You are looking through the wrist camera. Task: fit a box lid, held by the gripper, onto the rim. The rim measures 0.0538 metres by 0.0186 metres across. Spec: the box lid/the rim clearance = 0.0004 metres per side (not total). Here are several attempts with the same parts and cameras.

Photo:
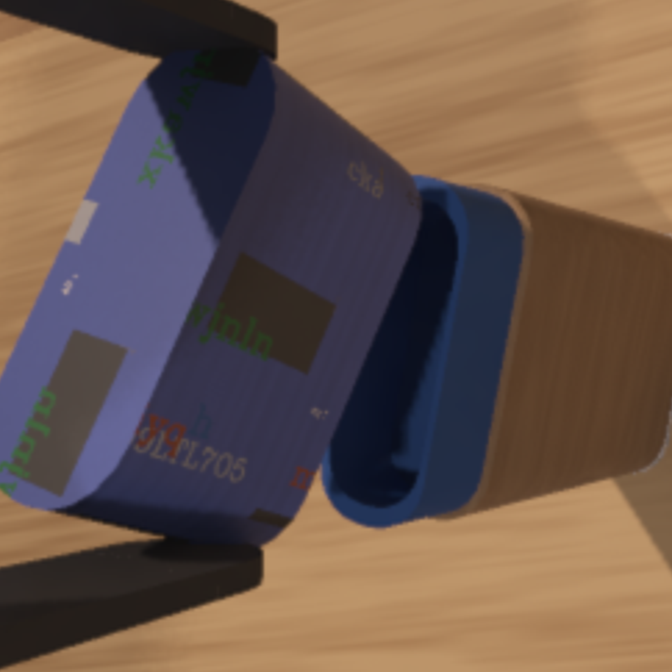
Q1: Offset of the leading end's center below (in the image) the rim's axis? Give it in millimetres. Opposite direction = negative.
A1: -1

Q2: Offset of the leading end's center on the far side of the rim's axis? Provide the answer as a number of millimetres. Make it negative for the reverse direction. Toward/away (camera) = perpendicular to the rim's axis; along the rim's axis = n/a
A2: 4

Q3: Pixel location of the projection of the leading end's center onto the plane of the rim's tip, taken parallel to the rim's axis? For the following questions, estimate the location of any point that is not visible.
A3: (366, 347)

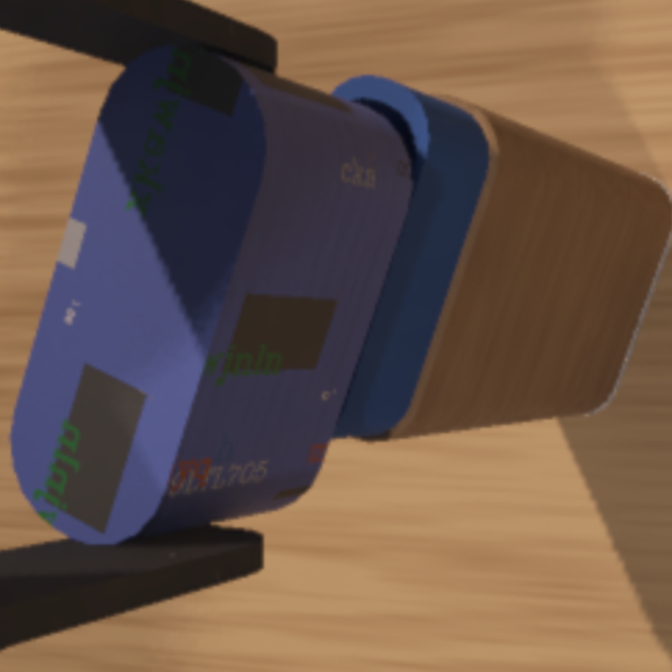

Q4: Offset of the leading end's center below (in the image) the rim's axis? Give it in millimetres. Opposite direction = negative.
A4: 7

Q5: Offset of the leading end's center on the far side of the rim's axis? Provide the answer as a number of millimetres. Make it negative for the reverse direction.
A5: 2

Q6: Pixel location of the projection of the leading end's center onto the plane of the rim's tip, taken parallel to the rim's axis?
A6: (318, 310)

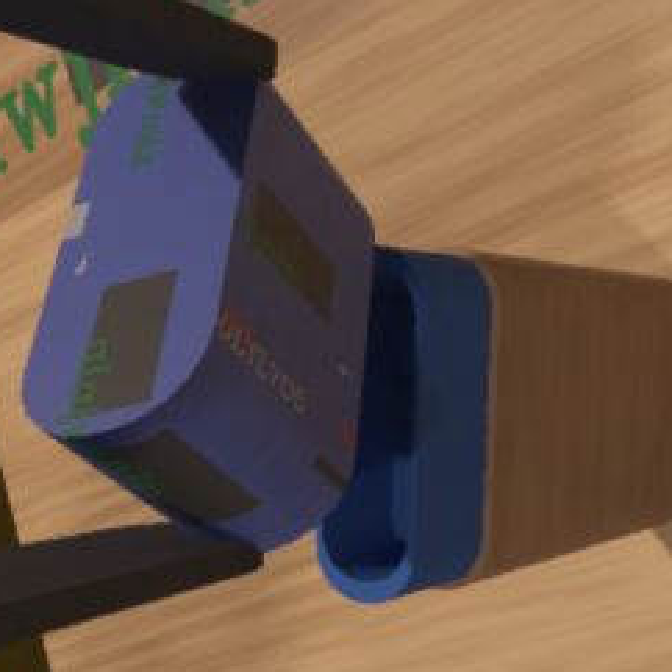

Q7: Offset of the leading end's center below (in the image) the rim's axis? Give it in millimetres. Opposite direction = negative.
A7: -10

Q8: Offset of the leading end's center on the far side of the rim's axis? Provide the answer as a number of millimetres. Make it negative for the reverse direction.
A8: 0

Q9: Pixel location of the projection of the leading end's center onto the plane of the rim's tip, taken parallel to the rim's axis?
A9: (362, 360)

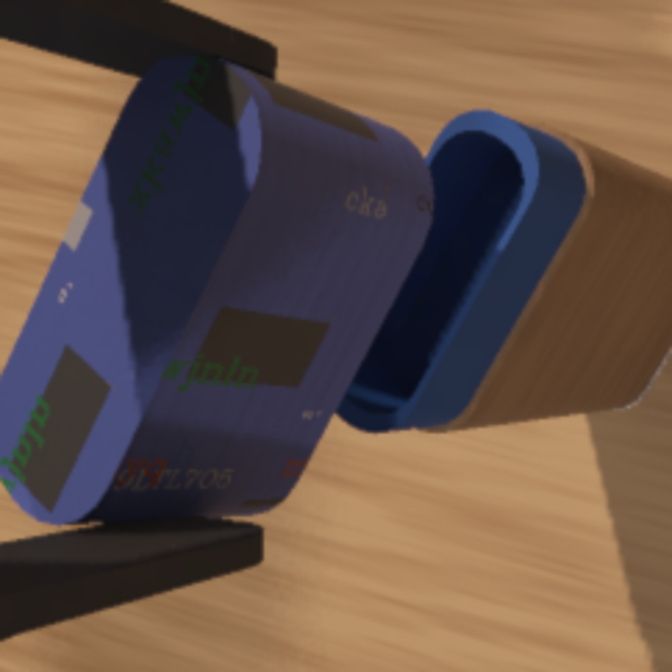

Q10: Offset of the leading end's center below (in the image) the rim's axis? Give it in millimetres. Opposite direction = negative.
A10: 8

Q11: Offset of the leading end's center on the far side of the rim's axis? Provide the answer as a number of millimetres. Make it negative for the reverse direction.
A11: 7

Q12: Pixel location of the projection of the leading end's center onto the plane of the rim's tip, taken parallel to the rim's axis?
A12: (383, 325)

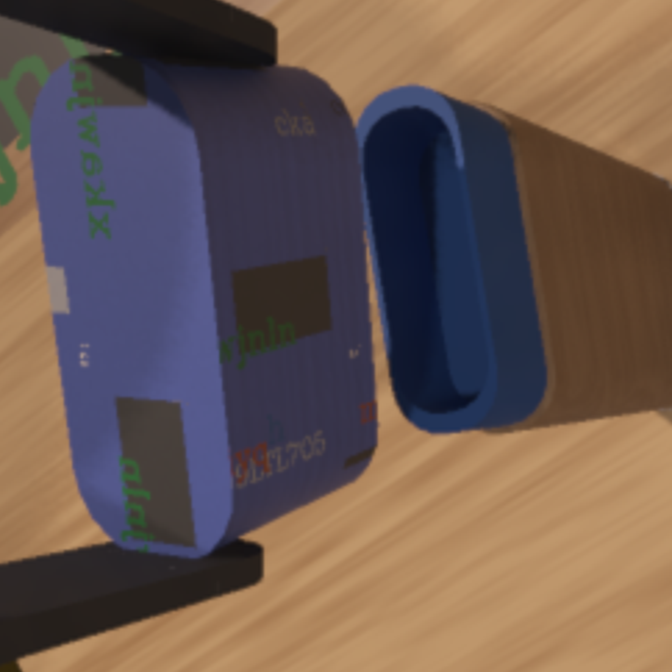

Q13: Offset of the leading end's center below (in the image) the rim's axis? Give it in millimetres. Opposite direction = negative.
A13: 6

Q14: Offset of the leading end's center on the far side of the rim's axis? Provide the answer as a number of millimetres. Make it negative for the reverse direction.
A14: 7

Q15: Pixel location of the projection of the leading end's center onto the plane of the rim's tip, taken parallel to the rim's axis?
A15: (381, 293)

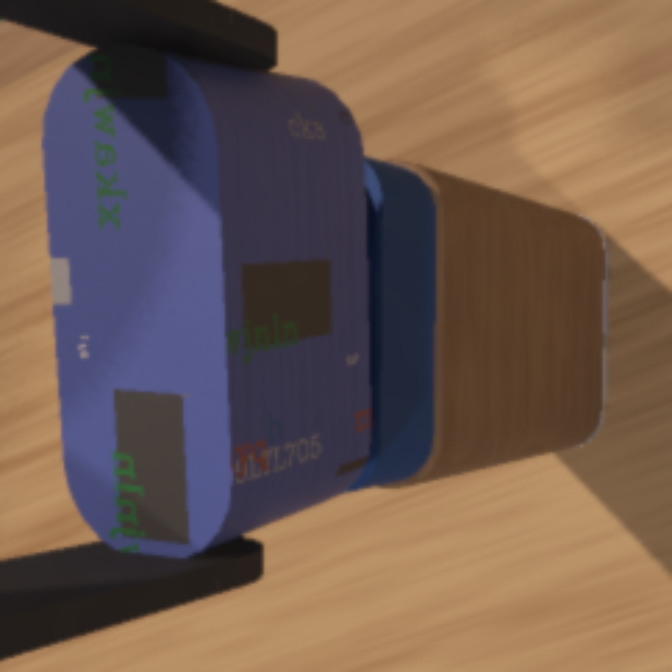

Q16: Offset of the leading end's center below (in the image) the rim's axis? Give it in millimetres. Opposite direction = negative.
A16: -4

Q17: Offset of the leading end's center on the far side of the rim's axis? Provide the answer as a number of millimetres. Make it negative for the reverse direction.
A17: -6

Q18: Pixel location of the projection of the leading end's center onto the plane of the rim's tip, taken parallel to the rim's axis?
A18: (363, 300)

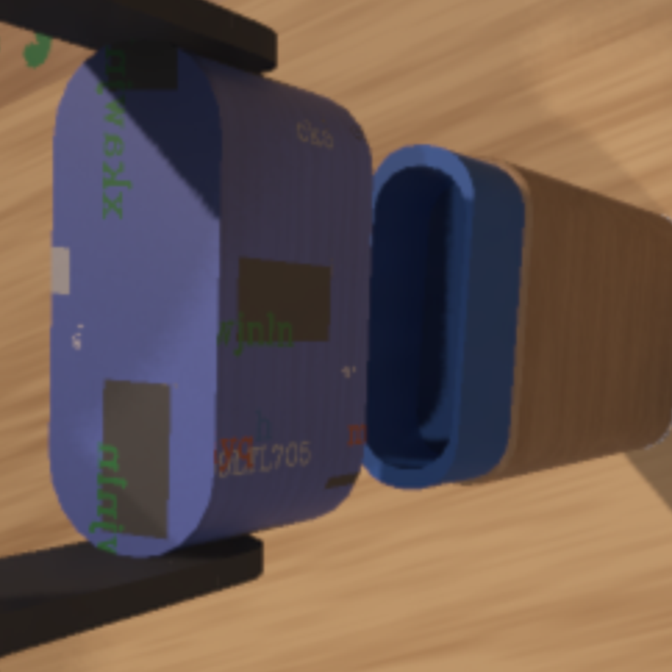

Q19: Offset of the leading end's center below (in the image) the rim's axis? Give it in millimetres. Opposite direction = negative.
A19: 0

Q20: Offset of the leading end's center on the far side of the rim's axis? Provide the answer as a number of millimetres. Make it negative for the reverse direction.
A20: 5

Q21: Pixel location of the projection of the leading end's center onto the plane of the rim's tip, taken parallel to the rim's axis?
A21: (385, 314)

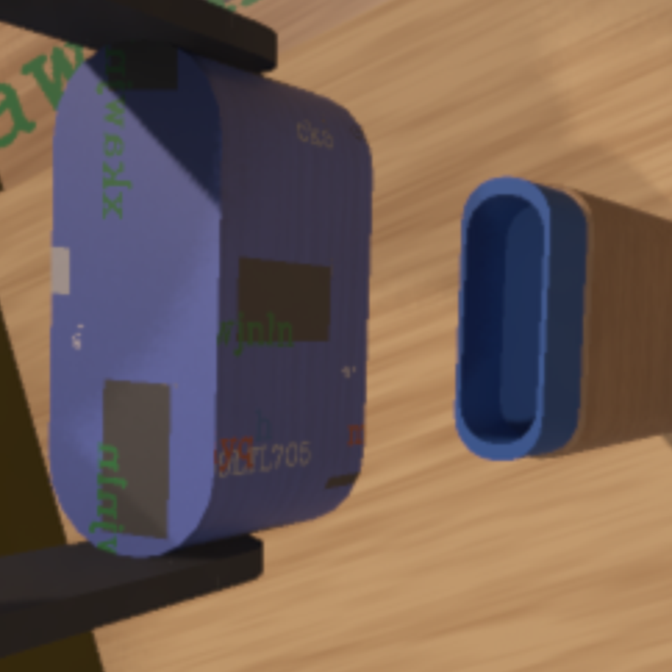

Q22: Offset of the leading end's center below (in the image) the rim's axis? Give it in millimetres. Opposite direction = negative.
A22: 0

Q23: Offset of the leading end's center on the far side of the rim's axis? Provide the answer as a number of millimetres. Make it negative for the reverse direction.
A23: 0

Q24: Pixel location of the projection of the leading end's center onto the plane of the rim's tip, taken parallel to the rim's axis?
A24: (501, 320)
